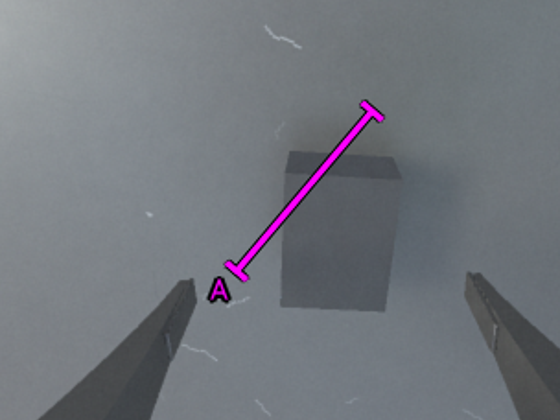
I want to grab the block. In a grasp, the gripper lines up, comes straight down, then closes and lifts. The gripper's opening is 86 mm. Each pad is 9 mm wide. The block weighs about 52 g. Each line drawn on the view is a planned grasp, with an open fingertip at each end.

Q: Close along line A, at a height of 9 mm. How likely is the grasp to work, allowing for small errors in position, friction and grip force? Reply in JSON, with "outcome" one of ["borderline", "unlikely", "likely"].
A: {"outcome": "unlikely"}
